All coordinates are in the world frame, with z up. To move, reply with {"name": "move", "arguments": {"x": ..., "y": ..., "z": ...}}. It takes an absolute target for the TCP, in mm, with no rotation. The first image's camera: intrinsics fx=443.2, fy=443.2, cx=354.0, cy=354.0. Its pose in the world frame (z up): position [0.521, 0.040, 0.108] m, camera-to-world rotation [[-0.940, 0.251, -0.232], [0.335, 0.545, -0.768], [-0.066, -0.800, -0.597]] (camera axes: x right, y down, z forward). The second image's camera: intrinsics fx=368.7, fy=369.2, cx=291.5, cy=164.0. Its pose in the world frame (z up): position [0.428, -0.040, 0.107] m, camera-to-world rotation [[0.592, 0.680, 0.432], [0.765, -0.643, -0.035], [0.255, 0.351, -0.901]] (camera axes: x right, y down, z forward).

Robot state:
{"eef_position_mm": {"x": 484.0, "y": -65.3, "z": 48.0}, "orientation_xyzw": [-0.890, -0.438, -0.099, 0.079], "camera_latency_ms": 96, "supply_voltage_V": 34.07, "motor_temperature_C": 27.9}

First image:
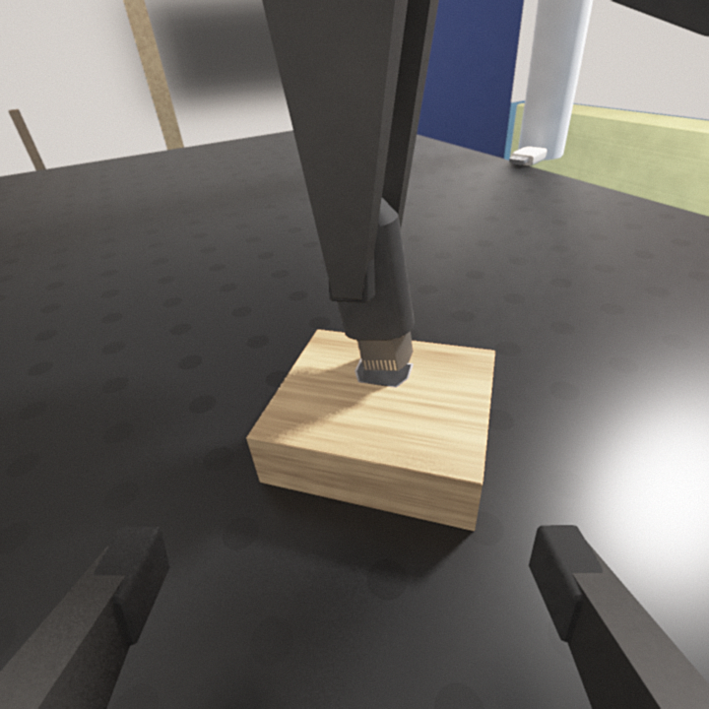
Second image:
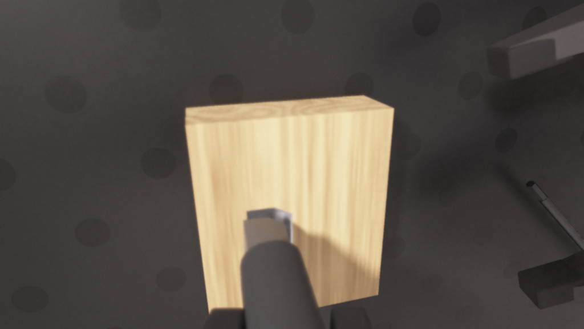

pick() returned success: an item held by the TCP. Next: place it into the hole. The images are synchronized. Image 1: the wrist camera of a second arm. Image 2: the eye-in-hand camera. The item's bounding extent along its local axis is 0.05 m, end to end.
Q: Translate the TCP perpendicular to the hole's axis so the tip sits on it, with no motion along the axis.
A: {"name": "move", "arguments": {"x": 485.9, "y": -63.7, "z": 48.0}}
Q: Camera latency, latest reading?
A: 96 ms
